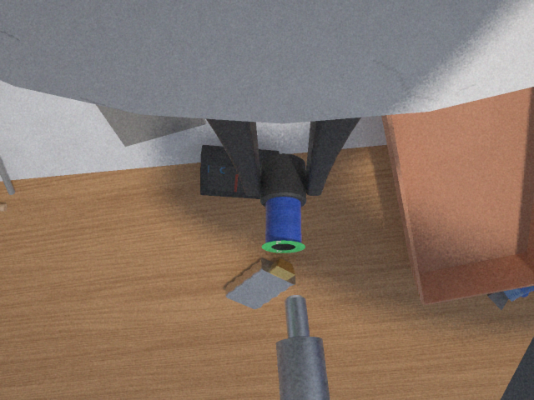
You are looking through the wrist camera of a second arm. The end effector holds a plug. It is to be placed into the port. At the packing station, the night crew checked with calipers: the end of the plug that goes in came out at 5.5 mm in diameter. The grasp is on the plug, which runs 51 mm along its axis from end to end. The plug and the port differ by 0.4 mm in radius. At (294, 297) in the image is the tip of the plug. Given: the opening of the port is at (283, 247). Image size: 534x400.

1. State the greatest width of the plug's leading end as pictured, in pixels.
15 px
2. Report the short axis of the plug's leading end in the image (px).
4 px
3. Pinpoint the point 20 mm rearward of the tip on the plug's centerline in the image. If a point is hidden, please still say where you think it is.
(303, 381)
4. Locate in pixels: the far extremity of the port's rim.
(283, 250)
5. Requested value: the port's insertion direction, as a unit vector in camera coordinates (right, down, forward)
[0.01, -0.92, 0.38]
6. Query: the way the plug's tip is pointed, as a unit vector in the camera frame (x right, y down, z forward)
[-0.07, -0.87, 0.49]
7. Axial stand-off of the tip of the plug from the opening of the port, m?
0.0119 m
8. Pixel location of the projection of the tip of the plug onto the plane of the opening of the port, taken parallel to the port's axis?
(294, 251)
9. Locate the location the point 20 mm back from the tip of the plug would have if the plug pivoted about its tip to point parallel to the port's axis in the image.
(295, 382)
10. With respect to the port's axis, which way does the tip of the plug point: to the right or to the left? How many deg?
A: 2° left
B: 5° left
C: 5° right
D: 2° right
B
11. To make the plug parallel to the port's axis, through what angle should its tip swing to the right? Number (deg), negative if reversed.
5
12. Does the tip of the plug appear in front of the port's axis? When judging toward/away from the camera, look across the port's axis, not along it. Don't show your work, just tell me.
No
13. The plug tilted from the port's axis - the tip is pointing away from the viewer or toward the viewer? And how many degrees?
Away, 6°
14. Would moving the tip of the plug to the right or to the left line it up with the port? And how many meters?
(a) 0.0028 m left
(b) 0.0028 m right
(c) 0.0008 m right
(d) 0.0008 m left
a
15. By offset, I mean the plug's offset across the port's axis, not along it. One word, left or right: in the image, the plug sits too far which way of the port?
right
